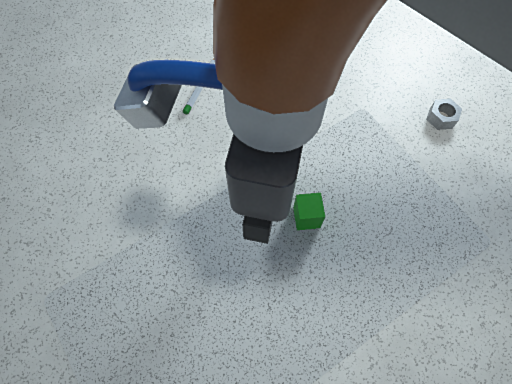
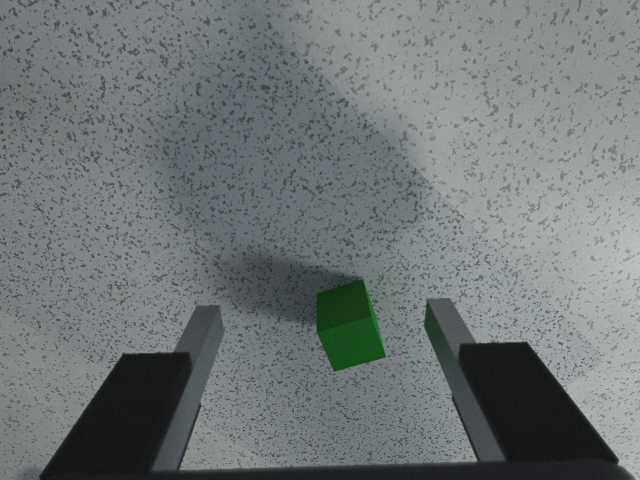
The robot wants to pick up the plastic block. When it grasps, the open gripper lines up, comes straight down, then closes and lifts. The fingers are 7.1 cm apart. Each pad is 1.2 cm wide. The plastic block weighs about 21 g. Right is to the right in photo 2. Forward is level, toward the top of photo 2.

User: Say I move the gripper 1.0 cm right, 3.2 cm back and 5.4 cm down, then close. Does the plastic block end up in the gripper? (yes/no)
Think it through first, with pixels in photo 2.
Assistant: Open fingertips: [271, 305] and [409, 301]
Their height above the table: 1.3 cm
Way in: clear.
The fingers overlap it by 2.0 cm from their tips.
Width at the pads: 2.9 cm
Once gripped, the pads press on it about 10° from head-on.
Weight: about 21 g
Center of mass: [349, 323], 1.0 cm horizontally from the middle of where it's gripped
The pads can hold that.
Answer: yes
